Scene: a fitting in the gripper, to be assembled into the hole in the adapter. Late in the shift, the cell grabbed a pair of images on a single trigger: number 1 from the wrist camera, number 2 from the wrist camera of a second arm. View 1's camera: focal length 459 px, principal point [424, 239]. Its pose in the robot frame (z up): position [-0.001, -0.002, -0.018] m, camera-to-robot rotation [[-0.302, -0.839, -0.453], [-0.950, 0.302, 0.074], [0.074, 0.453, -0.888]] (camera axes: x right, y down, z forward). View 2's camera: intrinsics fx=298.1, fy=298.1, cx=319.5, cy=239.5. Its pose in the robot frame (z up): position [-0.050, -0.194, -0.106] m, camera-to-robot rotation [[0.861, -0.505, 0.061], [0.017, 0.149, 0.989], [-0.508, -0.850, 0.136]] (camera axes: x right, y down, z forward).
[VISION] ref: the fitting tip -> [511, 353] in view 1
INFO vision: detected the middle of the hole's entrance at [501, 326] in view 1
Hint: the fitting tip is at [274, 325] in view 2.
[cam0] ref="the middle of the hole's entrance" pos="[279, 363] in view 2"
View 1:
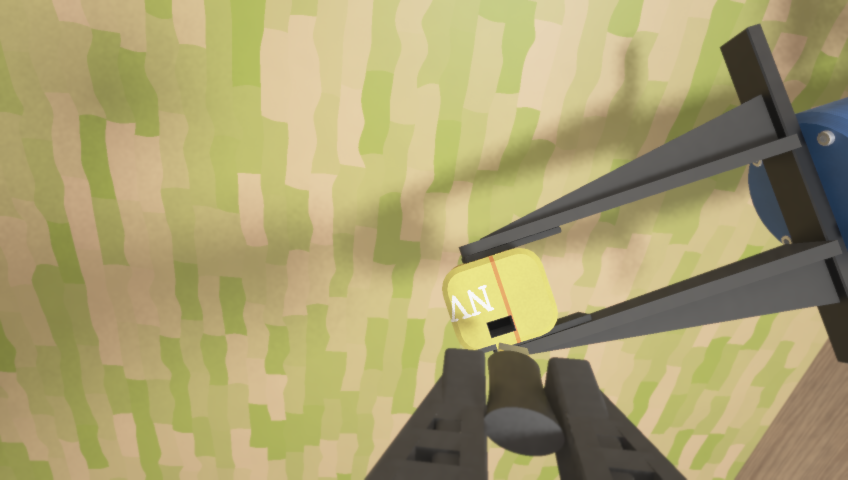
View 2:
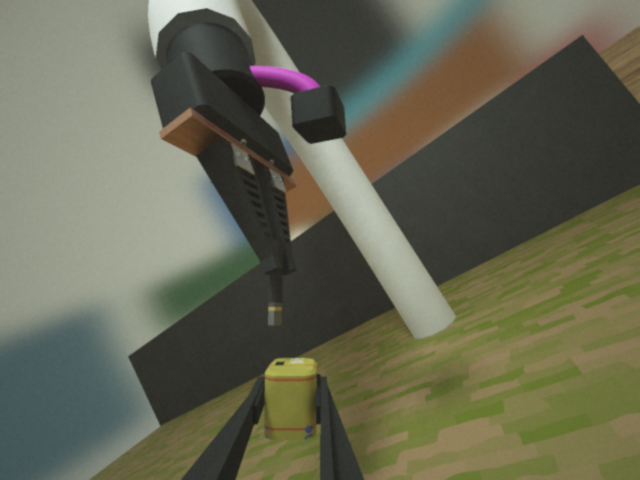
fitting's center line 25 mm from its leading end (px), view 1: [515, 380]
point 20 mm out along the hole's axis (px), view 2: [280, 329]
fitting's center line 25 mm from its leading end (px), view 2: [275, 284]
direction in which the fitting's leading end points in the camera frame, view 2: [0.00, 0.98, -0.22]
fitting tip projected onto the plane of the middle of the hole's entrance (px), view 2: [273, 363]
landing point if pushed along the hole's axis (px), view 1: [504, 337]
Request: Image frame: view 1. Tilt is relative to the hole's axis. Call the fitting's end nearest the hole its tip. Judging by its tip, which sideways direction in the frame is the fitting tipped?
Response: Right
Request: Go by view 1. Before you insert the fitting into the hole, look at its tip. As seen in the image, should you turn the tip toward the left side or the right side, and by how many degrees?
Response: The left side, 4 degrees
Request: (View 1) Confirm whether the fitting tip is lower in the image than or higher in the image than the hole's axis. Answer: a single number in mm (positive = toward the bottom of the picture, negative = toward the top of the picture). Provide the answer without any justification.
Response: 3.5
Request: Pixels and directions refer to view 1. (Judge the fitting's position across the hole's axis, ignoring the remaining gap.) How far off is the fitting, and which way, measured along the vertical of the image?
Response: 3.5 mm toward the bottom
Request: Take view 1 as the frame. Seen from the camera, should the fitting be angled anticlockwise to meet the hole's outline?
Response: Yes
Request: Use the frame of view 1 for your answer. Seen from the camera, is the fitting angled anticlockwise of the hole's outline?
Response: No
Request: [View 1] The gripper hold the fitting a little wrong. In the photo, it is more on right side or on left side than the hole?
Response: Right side
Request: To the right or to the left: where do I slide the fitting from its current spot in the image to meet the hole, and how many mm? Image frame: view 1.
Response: To the left, 1.0 mm
